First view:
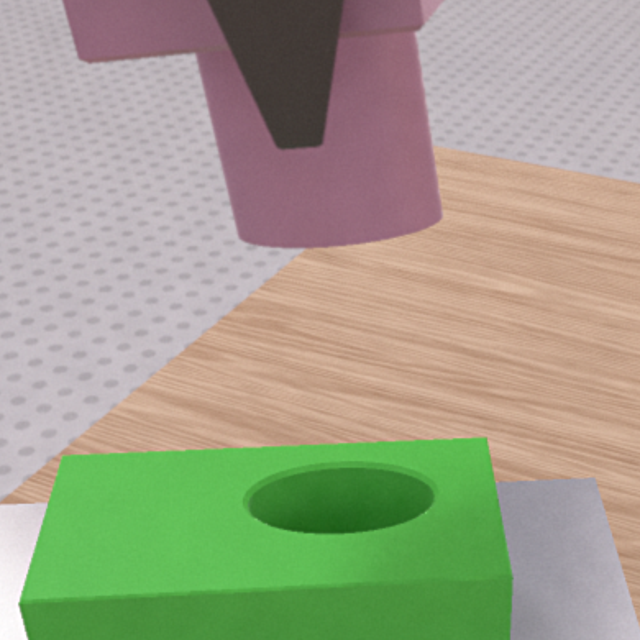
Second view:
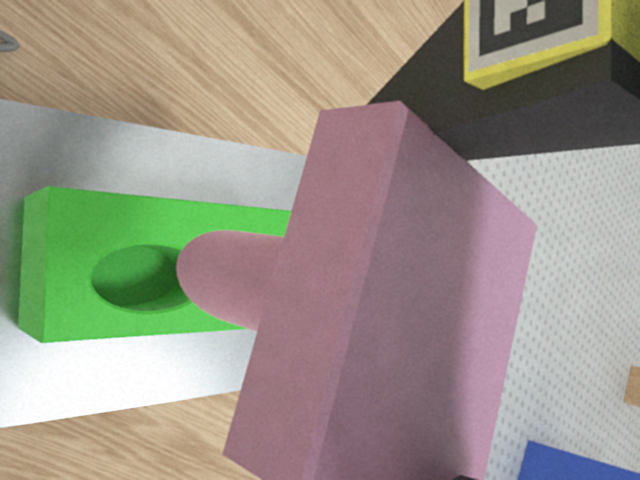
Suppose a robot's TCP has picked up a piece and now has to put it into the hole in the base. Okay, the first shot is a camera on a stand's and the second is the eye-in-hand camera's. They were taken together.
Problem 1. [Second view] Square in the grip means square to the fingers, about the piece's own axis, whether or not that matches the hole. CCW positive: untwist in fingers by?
+14°

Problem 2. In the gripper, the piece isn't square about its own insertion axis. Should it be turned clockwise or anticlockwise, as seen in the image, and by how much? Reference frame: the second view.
anticlockwise, 14°

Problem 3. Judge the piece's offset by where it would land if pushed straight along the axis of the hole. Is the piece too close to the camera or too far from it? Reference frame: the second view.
Too close

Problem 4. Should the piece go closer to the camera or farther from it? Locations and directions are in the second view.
Farther

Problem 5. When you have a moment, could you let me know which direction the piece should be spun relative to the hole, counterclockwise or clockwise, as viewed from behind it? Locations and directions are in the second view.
Counterclockwise

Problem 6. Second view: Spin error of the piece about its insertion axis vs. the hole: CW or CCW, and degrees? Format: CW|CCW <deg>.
CW 14

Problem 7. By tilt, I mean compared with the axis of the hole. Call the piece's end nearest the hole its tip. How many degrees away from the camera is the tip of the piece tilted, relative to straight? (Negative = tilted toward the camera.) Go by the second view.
-8°

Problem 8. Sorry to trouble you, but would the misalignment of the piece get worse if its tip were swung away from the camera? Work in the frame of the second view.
No

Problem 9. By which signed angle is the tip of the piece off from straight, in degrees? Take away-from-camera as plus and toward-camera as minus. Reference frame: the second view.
-8°

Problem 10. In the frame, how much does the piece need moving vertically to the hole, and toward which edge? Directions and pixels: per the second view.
1.8 mm, toward the bottom edge

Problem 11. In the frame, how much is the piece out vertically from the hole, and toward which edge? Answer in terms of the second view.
1.8 mm, toward the top edge

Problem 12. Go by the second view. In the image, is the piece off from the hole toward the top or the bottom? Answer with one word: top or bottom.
top

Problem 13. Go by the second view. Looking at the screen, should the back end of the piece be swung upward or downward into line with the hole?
upward

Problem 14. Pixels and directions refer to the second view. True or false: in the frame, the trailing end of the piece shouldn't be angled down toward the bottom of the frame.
True
